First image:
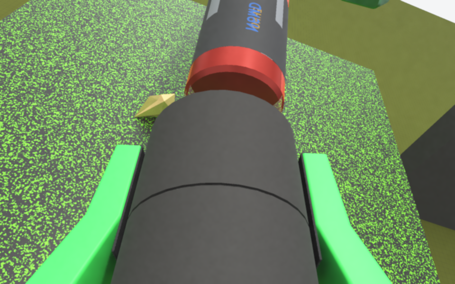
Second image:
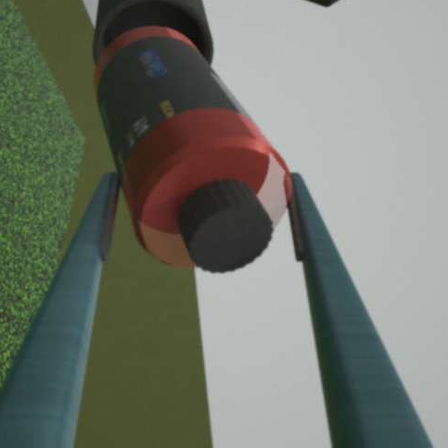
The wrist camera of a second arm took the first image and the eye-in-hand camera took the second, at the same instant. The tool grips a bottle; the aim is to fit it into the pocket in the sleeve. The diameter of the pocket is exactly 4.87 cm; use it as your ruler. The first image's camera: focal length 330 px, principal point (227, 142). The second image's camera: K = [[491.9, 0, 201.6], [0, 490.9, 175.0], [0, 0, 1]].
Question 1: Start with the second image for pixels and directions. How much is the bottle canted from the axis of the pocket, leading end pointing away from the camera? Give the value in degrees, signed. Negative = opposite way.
6.0
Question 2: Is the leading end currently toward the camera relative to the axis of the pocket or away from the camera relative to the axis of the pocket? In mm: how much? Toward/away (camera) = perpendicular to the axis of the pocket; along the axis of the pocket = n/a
4 mm toward
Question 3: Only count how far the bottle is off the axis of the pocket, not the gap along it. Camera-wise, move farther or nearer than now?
Farther
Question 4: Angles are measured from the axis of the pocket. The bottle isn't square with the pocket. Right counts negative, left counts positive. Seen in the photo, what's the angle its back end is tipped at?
-11.0°
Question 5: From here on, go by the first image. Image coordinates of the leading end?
(233, 105)
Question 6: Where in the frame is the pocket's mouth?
(222, 147)
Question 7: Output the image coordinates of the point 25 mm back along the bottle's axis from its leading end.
(238, 67)
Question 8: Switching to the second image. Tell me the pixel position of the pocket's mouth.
(154, 53)
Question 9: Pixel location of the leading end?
(149, 79)
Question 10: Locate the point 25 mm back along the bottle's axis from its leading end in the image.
(163, 107)
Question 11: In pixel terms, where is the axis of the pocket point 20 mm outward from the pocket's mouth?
(155, 76)
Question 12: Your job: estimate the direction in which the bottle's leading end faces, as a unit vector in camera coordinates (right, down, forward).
[-0.29, -0.56, 0.77]
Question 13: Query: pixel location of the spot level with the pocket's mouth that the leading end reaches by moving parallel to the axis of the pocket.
(147, 46)
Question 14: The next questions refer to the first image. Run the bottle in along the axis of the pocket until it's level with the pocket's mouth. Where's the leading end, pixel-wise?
(232, 152)
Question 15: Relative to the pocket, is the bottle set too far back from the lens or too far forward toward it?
Too far back from the lens, 3 mm.
